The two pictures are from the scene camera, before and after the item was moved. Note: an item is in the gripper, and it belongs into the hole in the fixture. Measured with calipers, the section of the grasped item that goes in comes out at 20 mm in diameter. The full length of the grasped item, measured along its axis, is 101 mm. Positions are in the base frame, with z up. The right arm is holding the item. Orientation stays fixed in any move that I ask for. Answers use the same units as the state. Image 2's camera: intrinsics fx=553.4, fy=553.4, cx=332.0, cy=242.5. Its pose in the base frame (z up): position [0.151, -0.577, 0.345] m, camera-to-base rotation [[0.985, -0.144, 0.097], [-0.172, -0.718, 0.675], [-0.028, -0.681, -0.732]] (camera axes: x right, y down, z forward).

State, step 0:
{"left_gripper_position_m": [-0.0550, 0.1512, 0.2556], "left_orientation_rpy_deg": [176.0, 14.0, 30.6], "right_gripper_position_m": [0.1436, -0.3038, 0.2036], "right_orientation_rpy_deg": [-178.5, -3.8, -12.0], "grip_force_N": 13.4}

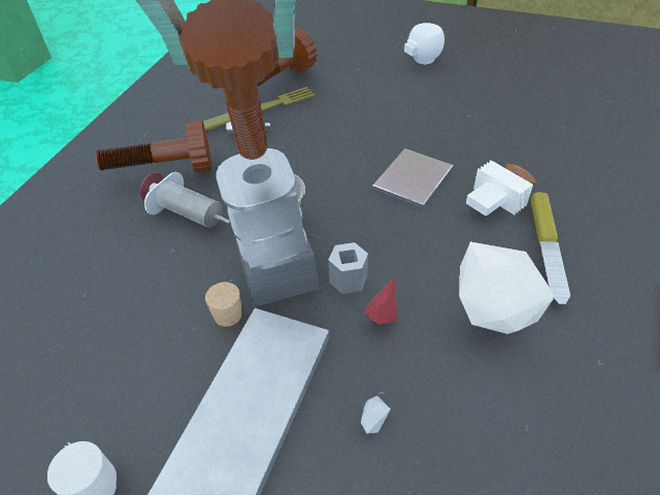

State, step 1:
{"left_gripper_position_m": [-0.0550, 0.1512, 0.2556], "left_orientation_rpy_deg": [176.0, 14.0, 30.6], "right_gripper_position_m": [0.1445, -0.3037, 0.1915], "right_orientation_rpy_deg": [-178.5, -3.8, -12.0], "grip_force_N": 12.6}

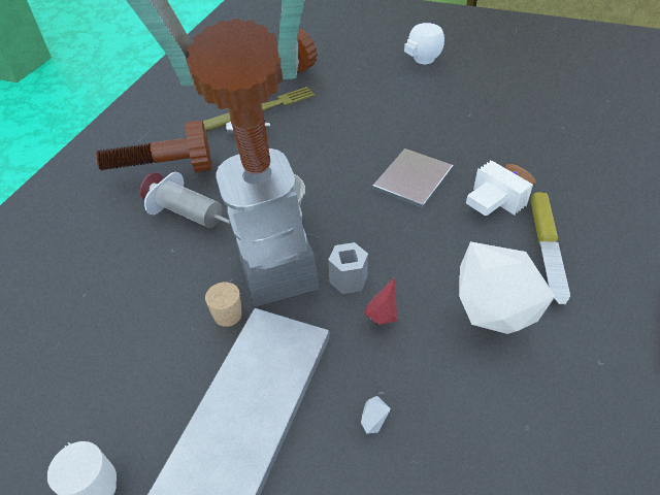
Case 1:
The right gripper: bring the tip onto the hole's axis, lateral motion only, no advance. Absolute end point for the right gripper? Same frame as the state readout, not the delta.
[0.1433, -0.3072, 0.1914]
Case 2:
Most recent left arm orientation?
[176.0, 14.0, 30.6]
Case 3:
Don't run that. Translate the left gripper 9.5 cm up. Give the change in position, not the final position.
[0.0000, 0.0000, 0.0950]
